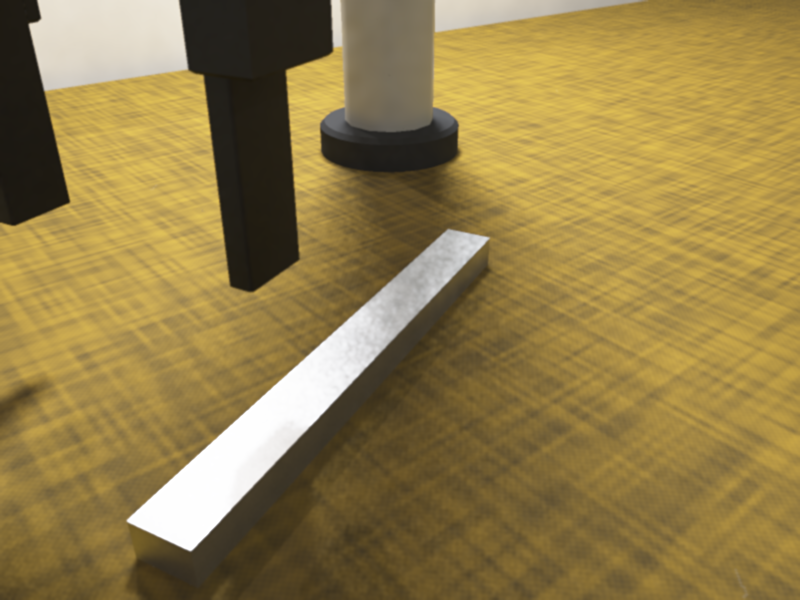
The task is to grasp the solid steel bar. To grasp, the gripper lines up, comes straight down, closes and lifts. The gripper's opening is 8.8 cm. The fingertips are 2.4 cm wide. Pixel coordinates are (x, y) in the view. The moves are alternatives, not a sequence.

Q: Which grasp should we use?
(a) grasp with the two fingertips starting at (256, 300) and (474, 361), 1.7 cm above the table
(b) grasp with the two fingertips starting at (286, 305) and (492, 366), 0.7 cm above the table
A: (b)

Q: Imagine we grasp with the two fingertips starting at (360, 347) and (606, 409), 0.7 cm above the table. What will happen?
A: A finger hits the solid steel bar on the way in.

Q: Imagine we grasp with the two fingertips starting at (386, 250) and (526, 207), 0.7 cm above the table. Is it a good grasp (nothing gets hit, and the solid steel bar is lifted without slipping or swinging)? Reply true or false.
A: false

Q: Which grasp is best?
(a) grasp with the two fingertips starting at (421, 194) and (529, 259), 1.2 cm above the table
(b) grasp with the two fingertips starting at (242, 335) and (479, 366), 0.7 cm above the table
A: (b)
